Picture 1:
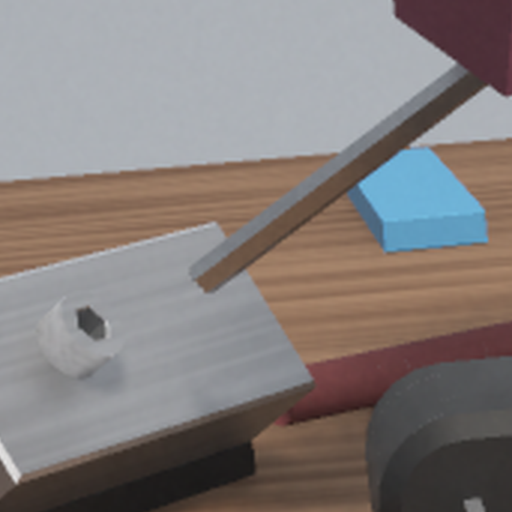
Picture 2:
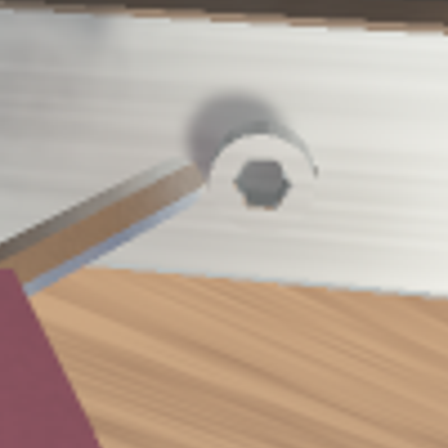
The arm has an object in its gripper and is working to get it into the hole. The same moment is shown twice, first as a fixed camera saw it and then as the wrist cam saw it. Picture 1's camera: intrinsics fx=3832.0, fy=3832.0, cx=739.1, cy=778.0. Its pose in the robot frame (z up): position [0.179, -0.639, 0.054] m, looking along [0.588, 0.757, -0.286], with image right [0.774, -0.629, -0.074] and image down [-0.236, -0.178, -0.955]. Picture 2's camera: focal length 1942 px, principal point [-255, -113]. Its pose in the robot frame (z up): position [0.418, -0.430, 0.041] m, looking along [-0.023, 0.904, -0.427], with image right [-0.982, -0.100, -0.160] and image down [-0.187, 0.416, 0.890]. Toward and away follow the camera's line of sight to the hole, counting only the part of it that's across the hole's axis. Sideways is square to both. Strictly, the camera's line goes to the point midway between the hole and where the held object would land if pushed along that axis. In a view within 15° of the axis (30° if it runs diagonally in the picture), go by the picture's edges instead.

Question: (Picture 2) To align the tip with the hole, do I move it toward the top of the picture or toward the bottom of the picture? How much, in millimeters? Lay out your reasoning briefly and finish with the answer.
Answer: Tip at [184, 179], hole at [262, 184]
Gap along the axis ≈ 10.6 mm
Pushed straight in, it lands at [192, 146]
Its miss has a component of 33.4 px toward the top of the picture
Scale that way ≈ 12.63 px/mm
Offset = 33.4 / 12.63 = 2.6 mm
Answer: Down, 2.6 mm

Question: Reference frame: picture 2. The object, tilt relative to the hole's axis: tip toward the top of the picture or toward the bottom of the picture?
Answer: Up

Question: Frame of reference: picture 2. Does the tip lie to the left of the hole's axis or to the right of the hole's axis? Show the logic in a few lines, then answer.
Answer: Tip at [184, 179], hole at [262, 184]
Gap along the axis ≈ 10.6 mm
Pushed straight in, it lands at [192, 146]
Its miss has a component of 70.2 px left
Scale that way ≈ 13.31 px/mm
Offset = 70.2 / 13.31 = 5.3 mm
Answer: Left

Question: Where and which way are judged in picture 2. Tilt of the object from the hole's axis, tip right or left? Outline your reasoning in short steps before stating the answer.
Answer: Tip at [184, 179]
20 mm back along its center line: [47, 252]
If it were straight, that would be at [164, 258]
The difference has a component of 118.8 px left
At about 15.95 px/mm, that's 118.8 / 15.95 = 7.4 mm
Its back end leans asin(7.4 / 20) = 22° that way, so its tip points right
Answer: Right

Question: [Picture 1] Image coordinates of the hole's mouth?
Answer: [93, 323]

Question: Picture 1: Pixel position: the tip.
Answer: [199, 281]

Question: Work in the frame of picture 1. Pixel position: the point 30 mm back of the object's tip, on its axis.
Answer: [426, 109]

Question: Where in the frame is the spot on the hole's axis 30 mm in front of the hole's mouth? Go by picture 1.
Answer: [266, 166]

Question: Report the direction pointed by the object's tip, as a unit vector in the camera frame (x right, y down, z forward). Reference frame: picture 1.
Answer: [-0.80, 0.55, 0.25]

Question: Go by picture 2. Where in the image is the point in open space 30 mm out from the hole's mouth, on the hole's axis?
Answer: [249, 304]

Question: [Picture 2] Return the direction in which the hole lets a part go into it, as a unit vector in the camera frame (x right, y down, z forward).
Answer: [0.28, -0.10, 0.95]

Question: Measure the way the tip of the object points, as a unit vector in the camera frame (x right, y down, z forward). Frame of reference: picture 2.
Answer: [0.62, -0.12, 0.78]

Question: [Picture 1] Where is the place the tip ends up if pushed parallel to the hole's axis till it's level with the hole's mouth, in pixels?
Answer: [139, 334]
